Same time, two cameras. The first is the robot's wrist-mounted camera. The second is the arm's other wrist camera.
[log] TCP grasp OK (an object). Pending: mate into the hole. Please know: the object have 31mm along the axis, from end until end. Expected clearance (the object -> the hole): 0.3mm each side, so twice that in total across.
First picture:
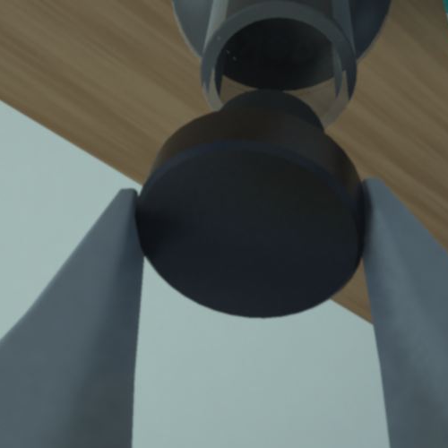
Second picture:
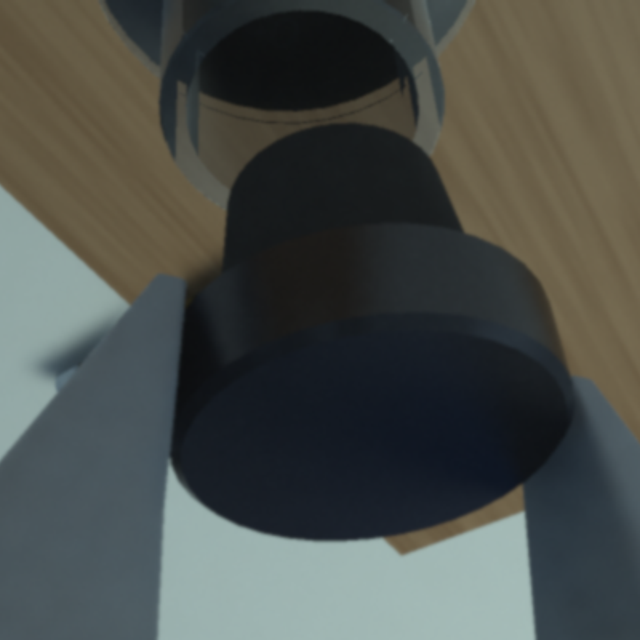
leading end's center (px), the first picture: [267, 142]
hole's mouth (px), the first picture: [277, 79]
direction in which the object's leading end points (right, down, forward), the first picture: [0.14, -0.69, 0.71]
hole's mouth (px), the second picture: [303, 119]
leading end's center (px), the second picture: [335, 208]
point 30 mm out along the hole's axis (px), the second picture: [318, 298]
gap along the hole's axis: 19 mm
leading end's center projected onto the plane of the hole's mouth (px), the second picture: [324, 102]
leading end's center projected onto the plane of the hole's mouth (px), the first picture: [270, 91]

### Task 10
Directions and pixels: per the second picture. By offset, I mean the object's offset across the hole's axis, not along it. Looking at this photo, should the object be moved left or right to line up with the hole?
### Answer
It should be moved left.

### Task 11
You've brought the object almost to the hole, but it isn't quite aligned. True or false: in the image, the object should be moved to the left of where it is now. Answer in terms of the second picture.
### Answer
True

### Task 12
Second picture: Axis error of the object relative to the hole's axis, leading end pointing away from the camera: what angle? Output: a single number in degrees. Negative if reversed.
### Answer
-6

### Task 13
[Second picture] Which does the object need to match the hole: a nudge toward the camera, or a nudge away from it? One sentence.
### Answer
It needs a nudge away from the camera.

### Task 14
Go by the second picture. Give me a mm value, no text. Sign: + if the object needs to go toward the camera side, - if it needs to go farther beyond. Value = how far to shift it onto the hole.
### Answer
-2

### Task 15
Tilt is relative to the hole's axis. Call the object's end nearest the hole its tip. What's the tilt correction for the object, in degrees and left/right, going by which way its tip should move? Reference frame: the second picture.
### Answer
3° right
